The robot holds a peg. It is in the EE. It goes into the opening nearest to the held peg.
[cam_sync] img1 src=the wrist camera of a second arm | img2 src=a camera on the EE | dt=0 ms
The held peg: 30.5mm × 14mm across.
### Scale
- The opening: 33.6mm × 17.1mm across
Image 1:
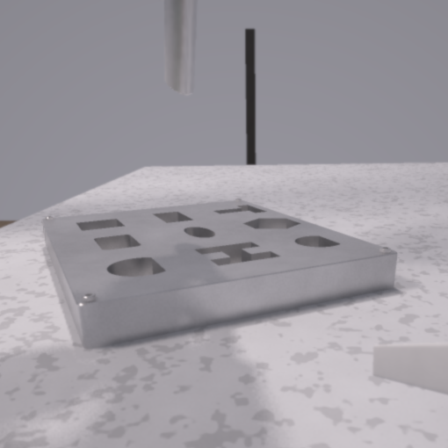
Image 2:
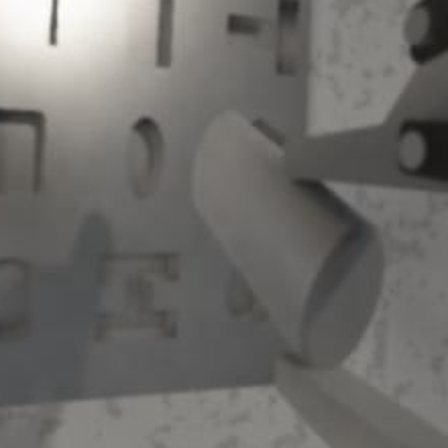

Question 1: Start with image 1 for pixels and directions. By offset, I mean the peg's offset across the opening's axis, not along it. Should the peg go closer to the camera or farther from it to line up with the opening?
Farther

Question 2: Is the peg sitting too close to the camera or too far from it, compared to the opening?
Too close

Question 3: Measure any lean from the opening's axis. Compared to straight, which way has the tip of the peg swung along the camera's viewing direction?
Away from the camera

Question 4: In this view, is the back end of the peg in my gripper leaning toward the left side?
No

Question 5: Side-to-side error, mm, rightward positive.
-7.2 mm
